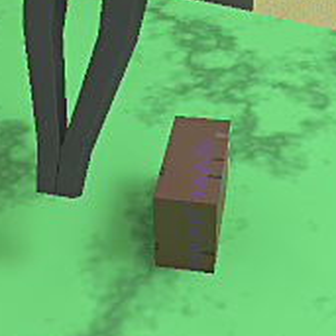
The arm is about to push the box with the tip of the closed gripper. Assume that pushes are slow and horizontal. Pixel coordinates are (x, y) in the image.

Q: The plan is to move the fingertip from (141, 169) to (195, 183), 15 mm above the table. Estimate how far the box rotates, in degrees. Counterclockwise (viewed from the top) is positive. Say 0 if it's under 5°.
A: -35
